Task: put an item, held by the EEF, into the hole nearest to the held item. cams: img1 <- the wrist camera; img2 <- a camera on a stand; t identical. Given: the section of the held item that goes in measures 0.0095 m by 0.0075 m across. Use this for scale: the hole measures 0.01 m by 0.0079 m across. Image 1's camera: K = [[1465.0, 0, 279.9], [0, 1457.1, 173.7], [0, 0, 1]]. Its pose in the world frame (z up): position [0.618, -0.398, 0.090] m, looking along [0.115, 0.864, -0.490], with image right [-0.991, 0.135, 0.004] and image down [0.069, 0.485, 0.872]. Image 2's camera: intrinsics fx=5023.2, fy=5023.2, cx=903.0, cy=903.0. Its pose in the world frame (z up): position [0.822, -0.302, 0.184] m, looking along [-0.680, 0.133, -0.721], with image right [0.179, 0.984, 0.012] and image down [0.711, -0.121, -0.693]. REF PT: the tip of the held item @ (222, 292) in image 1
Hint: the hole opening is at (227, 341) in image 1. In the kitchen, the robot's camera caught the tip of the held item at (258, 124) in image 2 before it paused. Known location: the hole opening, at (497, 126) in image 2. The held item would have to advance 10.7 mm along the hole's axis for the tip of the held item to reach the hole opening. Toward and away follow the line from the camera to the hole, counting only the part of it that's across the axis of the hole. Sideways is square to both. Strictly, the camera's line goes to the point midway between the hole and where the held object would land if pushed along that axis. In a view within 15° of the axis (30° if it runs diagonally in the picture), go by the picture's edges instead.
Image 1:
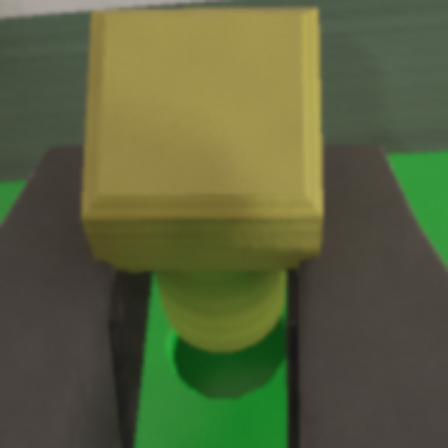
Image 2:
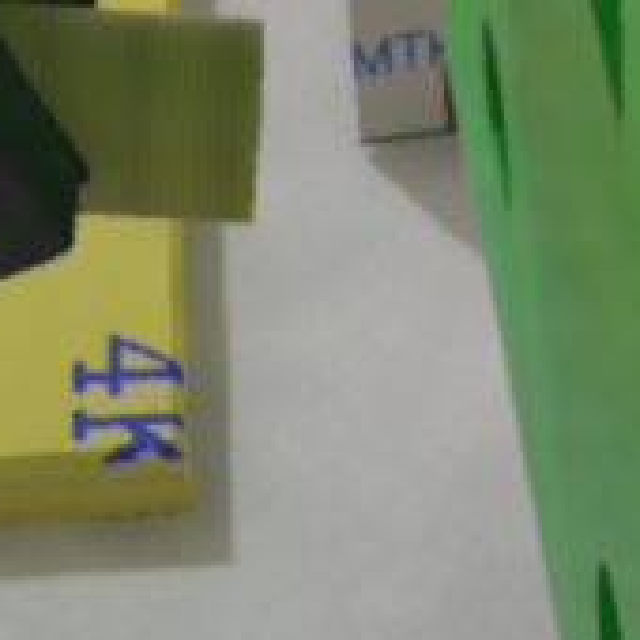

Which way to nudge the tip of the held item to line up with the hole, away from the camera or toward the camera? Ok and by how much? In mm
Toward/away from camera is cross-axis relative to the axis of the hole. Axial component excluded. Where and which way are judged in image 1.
away, 0.9 mm
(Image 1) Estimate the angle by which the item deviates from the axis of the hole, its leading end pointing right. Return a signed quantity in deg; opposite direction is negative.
-5
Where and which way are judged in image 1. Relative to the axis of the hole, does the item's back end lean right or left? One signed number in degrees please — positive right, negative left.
5
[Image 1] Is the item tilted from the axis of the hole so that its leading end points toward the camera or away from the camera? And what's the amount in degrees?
away, 8°
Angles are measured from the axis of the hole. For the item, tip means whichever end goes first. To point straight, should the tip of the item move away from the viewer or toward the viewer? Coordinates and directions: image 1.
toward
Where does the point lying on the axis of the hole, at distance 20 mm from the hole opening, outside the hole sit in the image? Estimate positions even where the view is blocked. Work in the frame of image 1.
(181, 235)
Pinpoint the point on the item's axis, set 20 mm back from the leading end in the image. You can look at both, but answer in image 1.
(212, 191)
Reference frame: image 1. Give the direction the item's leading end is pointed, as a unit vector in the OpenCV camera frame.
[0.00, 0.40, 0.92]
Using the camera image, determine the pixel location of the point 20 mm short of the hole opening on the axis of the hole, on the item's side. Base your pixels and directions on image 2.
(57, 171)
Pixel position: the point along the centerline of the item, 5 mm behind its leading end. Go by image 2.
(147, 117)
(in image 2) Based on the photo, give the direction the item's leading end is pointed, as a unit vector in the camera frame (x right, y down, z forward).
[0.99, 0.05, 0.11]
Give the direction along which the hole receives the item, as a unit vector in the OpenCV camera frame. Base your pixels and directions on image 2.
[0.98, -0.12, 0.13]
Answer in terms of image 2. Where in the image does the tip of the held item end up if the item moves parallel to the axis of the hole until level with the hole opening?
(492, 100)
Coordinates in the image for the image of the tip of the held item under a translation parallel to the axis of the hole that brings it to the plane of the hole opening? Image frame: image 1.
(244, 345)
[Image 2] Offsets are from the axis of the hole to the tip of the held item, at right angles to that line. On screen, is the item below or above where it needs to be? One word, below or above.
above
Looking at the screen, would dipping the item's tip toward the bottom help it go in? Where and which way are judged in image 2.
No
